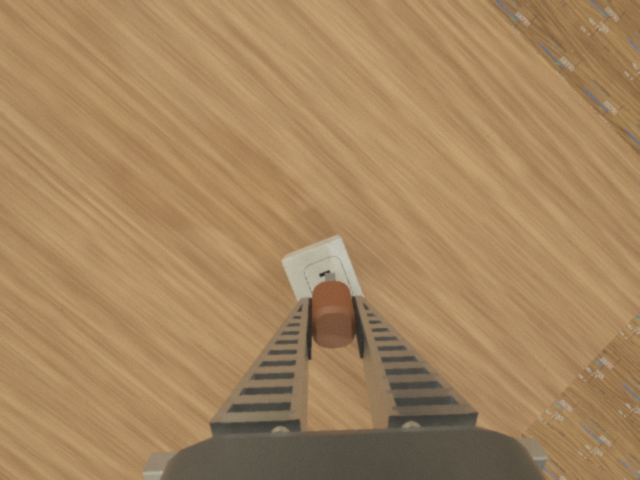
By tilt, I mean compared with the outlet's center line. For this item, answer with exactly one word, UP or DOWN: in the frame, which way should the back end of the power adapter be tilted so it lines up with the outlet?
UP
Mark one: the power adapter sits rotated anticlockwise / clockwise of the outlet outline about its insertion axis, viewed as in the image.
clockwise
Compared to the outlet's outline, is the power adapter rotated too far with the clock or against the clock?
with
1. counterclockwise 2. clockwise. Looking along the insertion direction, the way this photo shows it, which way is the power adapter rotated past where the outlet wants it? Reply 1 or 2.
2
